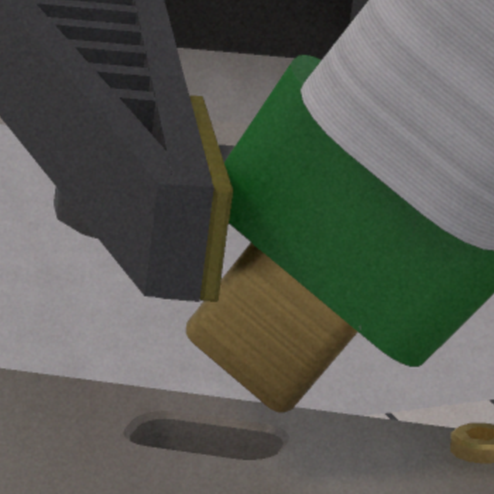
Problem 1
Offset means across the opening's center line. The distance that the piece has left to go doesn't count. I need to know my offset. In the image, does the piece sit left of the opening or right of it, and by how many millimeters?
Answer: Right of it, 2.9 mm
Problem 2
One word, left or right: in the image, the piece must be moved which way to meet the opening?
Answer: left
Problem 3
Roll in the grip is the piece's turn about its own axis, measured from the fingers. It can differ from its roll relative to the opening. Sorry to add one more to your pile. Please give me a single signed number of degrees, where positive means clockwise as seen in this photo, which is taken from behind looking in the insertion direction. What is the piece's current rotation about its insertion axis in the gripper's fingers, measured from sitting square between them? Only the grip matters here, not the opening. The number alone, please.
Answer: 26
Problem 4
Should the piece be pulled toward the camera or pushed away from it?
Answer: pushed
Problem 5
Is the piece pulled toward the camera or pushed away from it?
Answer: pulled
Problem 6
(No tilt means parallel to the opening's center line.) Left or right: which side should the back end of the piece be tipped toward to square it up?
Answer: Left
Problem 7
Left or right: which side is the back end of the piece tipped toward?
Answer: Right
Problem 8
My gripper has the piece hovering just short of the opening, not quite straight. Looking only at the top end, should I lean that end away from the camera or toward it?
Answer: Away from the camera.
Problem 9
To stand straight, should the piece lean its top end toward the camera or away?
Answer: away
